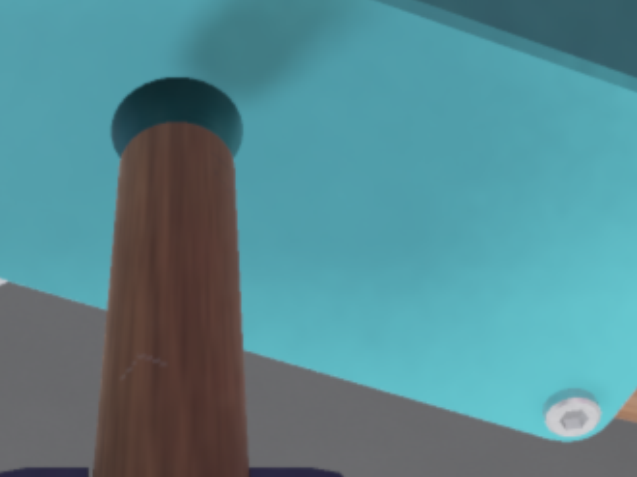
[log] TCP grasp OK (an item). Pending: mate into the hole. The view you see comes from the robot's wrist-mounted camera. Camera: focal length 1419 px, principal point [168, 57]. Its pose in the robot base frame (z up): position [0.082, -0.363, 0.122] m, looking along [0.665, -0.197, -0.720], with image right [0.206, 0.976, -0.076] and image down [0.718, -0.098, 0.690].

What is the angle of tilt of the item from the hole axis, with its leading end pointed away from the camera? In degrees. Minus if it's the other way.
4
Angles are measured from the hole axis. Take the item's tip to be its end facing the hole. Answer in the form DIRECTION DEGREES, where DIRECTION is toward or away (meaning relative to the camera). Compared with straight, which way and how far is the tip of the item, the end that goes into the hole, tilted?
away 4
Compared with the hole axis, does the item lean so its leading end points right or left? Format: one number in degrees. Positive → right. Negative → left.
1
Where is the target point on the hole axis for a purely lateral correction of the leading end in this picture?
[177, 192]
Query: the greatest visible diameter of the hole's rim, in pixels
132 px
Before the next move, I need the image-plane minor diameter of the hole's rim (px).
107 px
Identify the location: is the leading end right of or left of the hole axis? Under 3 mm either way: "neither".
neither
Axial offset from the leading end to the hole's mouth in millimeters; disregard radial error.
8.5 mm
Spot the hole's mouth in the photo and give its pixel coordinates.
[177, 132]
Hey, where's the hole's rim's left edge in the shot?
[110, 132]
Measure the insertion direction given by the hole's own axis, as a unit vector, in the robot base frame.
[0.17, -0.11, -0.98]
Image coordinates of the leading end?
[176, 172]
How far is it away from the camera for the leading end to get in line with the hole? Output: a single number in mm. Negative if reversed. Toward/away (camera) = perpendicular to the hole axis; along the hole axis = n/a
2.0
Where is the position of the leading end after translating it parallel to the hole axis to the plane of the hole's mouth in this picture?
[176, 112]
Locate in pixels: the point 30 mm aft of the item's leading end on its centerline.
[171, 432]
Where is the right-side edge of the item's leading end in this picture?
[235, 172]
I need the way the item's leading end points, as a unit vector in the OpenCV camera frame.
[0.02, -0.47, 0.88]
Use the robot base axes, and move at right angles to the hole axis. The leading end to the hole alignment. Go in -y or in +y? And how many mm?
-y, 0.3 mm
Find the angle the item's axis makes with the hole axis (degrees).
4°
